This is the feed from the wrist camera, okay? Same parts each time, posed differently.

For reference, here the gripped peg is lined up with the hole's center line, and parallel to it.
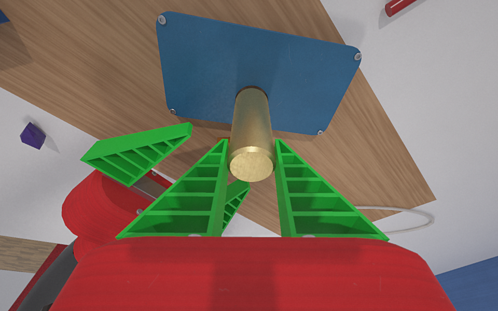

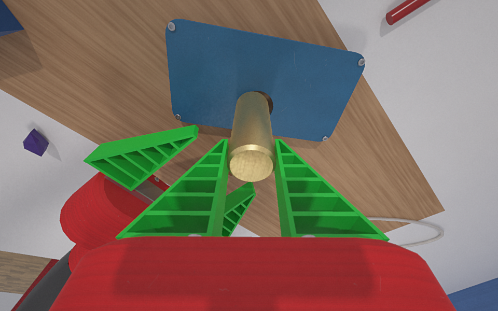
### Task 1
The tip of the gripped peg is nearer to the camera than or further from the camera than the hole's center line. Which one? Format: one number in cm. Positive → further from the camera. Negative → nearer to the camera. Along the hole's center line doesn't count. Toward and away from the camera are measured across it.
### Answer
-0.11
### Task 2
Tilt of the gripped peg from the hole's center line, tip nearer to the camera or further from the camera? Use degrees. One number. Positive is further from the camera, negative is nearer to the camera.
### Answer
-1.6
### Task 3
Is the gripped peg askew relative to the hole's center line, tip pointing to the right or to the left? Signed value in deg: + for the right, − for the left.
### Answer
0.5
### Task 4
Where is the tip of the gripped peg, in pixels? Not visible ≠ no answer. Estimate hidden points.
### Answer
(252,106)
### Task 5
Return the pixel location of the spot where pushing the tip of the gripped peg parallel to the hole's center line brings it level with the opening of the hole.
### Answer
(252,106)
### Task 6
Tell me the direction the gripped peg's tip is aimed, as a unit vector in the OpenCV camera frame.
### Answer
[0.02, -0.63, 0.77]
